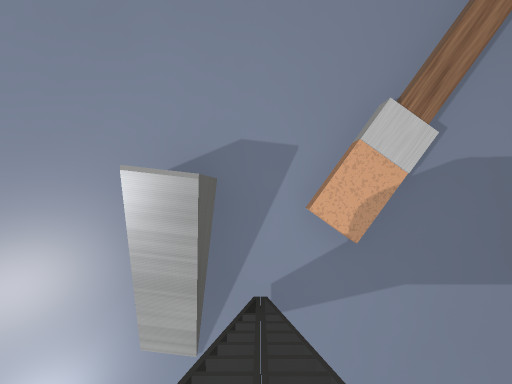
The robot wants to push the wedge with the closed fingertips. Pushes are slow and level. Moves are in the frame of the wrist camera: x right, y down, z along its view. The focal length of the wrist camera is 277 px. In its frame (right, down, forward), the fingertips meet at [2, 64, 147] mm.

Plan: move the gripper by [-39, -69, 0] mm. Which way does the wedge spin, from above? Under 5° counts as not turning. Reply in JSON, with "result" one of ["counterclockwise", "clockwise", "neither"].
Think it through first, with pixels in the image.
The push goes from [260, 311] to [187, 181].
In the image, it goes mostly up.
The center of mass is at [173, 242]. Projected to the push's height, it's at [177, 240].
The push's line passes right of the center of mass.
Pushing up, right of the center of mass, turns it counterclockwise.
Answer: {"result": "counterclockwise"}

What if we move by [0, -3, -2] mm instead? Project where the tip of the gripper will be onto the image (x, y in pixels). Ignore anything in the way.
[260, 306]

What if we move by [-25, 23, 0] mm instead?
[213, 355]
